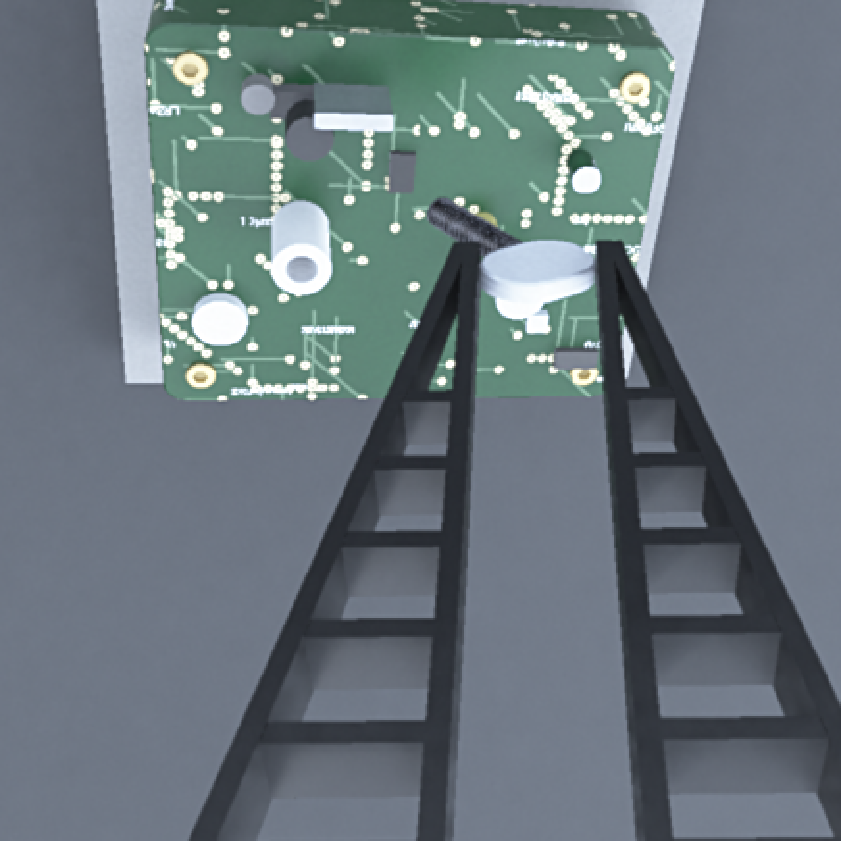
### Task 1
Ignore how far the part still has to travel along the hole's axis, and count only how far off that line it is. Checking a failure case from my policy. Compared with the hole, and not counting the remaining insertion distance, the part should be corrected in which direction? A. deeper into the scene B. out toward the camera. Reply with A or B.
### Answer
A
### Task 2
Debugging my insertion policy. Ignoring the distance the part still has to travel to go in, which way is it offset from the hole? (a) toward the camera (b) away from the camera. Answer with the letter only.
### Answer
a
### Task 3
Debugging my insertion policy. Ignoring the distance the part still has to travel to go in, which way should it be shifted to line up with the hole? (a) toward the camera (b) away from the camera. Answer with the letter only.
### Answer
b
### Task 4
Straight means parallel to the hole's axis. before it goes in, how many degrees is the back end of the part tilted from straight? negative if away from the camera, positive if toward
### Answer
+4°
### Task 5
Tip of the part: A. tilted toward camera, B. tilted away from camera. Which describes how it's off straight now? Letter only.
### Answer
B
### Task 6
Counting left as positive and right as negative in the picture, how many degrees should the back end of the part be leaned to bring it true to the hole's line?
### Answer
29°
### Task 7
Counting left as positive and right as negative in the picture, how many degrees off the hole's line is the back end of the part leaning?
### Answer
-29°
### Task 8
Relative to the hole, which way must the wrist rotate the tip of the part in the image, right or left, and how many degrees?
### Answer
Right, 29 degrees
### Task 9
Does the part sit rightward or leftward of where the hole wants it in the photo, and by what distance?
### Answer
Rightward, 18 mm
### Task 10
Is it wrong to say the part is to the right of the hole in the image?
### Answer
No
